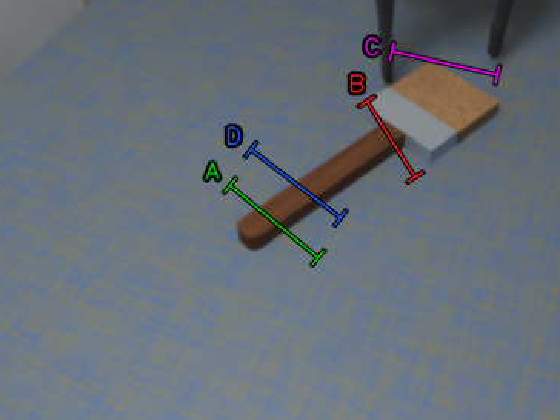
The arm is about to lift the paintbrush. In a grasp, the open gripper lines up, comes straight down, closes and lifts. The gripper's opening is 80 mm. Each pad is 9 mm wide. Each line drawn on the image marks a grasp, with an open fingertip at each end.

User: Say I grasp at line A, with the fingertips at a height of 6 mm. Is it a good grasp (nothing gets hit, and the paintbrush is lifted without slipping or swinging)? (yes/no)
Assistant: yes
